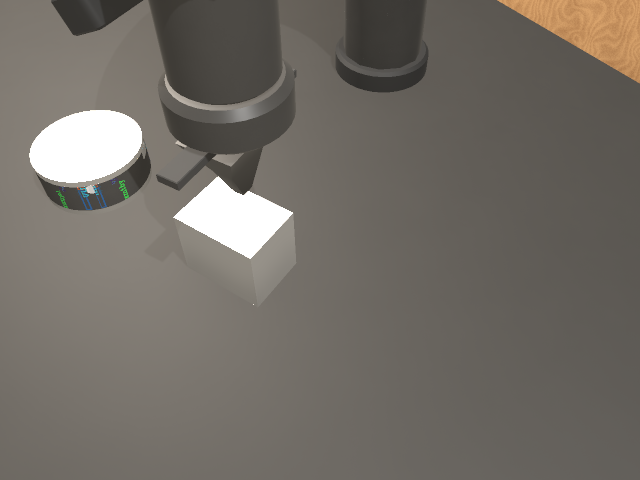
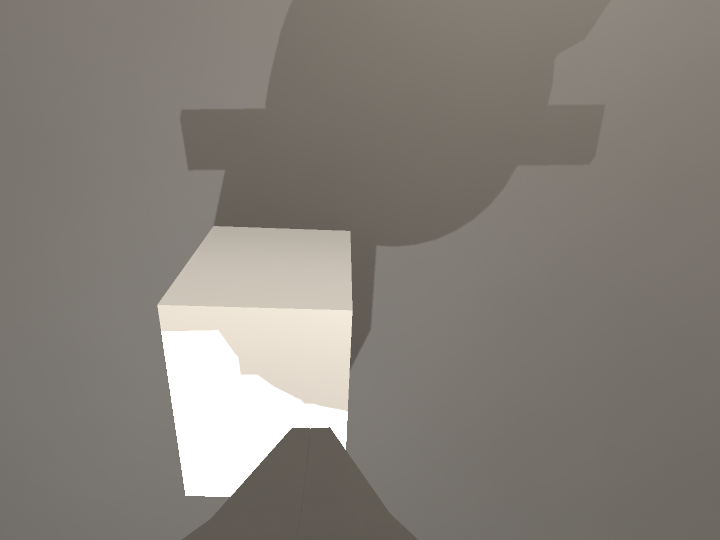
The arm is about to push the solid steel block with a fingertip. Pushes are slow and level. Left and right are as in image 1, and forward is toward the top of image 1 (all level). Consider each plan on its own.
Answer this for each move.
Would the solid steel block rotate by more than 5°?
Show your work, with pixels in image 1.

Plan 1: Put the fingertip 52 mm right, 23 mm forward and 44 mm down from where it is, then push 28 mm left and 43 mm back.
Center of mass: [238, 241]
Path: [322, 210] to [281, 256]
Looking along the push, its line passes 29 mm left of the center of mass.
Pushing on the left turns it clockwise.
Answer: Yes

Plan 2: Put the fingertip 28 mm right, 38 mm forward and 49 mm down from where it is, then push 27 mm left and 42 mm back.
Center of mass: [238, 241]
Path: [290, 200] to [250, 242]
Looking along the push, its line passes 1 mm left of the center of mass.
That leaves almost no lever to turn it.
Answer: No

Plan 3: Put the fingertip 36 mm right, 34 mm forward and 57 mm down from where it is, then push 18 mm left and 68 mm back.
Center of mass: [238, 241]
Path: [301, 211] to [273, 283]
Looking along the push, its line passes 29 mm left of the center of mass.
Pushing on the left turns it clockwise.
Answer: Yes

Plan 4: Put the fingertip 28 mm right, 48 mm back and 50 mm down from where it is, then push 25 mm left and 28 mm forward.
Center of mass: [238, 241]
Path: [286, 294] to [251, 261]
Looking along the push, its line passes 1 mm right of the center of mass.
That leaves almost no lever to turn it.
Answer: No

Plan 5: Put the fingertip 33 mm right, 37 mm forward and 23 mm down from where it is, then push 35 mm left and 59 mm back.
Center of mass: [238, 241]
Path: [296, 175] to [240, 237]
Looking along the push, its line passes 8 mm left of the center of mass.
Pushing on the left turns it clockwise.
Answer: Yes
